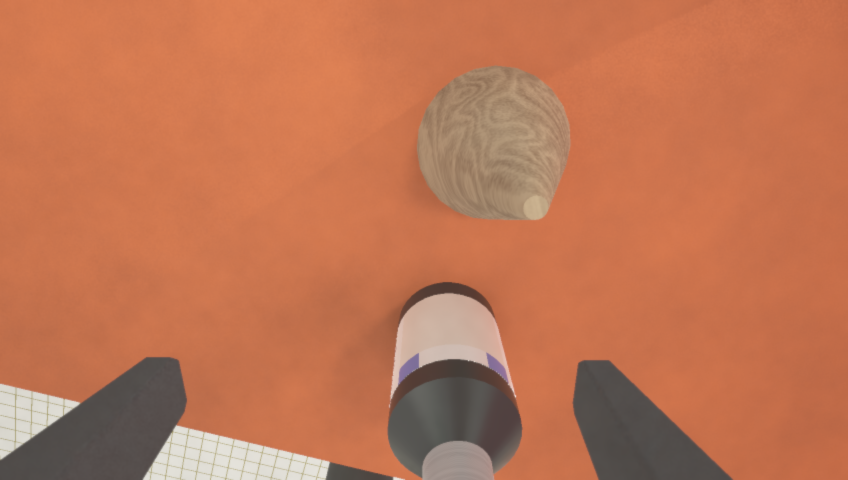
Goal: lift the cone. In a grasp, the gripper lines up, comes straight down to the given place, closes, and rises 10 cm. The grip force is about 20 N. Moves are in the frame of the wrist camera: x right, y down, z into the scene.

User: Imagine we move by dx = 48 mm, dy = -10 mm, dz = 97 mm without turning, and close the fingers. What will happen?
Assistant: The fingers miss it, and close on air.

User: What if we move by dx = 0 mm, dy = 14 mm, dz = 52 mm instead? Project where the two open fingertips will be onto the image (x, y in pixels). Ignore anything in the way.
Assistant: (261, 377) and (525, 379)

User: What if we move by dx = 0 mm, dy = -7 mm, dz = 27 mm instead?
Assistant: (231, 325) and (544, 327)

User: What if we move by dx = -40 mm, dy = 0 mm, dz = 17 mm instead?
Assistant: (58, 361) and (395, 363)

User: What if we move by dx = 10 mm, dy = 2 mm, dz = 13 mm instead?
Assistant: (250, 375) and (601, 377)

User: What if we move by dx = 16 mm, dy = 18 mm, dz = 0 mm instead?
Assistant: (259, 465) and (651, 468)

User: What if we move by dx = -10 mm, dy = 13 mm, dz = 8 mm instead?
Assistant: (158, 425) and (522, 428)
